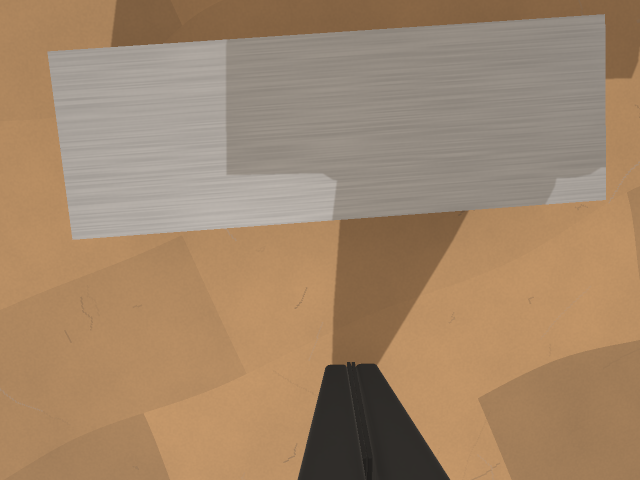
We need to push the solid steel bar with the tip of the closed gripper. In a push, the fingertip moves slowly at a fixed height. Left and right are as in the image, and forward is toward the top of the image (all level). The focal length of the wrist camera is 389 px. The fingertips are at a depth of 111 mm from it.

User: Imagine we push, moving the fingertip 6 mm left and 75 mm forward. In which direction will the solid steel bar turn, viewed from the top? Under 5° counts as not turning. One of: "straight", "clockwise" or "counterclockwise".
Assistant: straight

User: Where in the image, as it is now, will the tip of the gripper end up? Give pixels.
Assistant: [330, 114]

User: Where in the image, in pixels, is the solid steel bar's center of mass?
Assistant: [332, 137]
